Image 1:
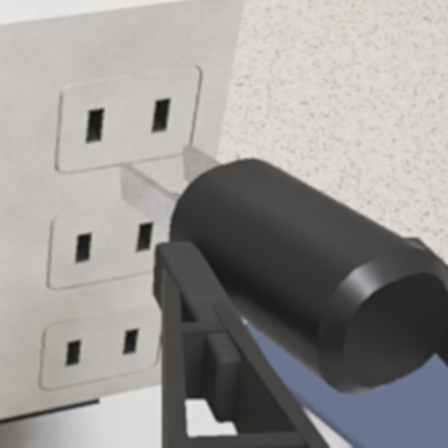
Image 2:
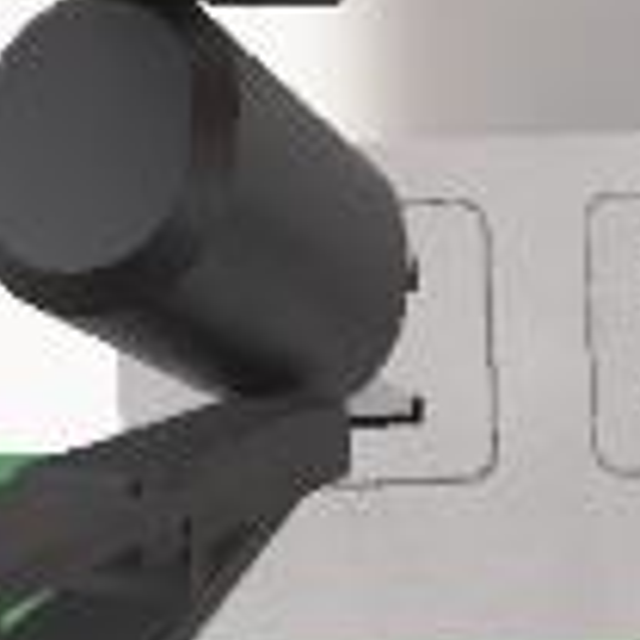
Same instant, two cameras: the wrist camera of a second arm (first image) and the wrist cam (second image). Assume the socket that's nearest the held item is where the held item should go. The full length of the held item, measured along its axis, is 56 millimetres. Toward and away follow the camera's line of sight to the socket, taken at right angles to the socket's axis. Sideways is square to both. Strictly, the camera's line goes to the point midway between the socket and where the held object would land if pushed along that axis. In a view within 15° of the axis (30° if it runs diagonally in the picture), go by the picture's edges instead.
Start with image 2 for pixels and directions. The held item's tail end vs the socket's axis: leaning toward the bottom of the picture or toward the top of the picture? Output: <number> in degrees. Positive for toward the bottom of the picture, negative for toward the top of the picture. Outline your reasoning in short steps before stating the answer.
Leading end at (379, 337)
50 mm back along its center line: (127, 164)
If it were straight, that would be at (367, 299)
The difference has a component of 138.8 px toward the top of the picture
At about 15.71 px/mm, that's 138.8 / 15.71 = 8.8 mm
Its tail end leans asin(8.8 / 50) = 10° that way, so its leading end points toward the bottom of the picture
Final answer: -10
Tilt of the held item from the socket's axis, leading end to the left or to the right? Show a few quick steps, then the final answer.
Leading end at (379, 337)
50 mm back along its center line: (127, 164)
If it were straight, that would be at (367, 299)
The difference has a component of 246.0 px to the left
At about 15.57 px/mm, that's 246.0 / 15.57 = 15.8 mm
Its tail end leans asin(15.8 / 50) = 18° that way, so its leading end points to the right
Final answer: right
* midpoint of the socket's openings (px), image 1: (128, 120)
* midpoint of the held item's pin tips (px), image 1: (154, 170)
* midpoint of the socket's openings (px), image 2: (379, 343)
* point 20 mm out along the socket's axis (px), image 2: (375, 333)
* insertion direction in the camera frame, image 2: [-0.01, 0.18, 0.98]
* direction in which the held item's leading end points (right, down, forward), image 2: [0.30, 0.35, 0.89]
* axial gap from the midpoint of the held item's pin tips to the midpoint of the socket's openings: 13.1 mm
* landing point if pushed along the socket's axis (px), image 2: (382, 343)
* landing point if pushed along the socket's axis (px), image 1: (128, 121)
